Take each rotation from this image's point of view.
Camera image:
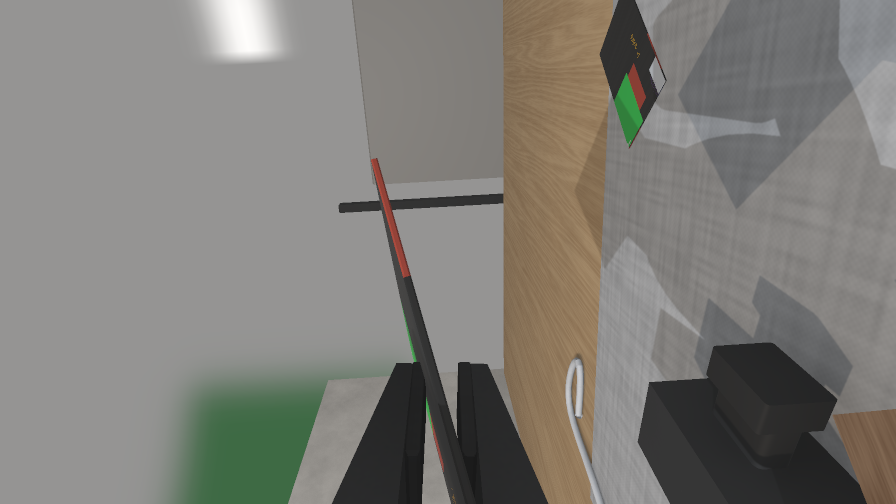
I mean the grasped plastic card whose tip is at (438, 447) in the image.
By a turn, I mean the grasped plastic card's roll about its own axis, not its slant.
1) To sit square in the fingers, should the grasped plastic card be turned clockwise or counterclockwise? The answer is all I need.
clockwise

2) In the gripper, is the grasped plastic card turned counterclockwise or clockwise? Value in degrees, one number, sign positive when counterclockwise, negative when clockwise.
17

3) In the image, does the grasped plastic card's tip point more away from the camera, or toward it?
away
